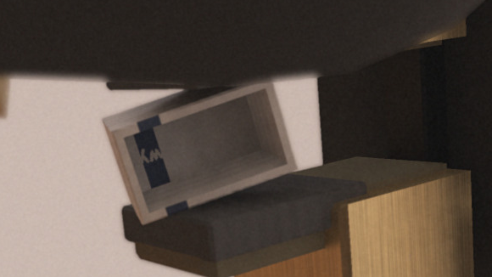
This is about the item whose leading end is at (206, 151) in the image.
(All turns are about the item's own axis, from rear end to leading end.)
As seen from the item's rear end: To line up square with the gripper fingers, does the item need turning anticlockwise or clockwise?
anticlockwise

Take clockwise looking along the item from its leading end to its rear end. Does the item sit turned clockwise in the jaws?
no

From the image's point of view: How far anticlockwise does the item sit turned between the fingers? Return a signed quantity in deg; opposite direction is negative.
12
